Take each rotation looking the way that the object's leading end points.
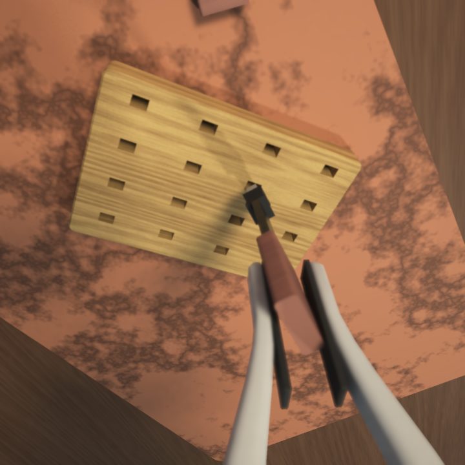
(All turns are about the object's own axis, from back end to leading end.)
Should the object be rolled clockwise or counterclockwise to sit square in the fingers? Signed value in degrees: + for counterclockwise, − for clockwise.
-29
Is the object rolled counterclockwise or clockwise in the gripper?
Counterclockwise
